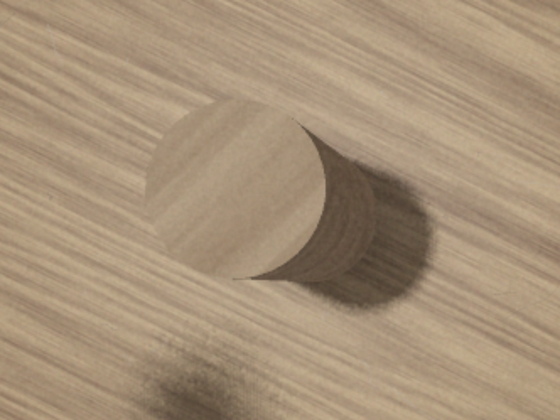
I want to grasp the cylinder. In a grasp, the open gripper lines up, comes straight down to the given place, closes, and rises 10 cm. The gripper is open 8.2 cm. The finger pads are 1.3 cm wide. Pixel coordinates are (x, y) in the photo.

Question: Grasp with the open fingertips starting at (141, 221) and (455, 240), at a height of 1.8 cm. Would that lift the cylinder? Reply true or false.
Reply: true
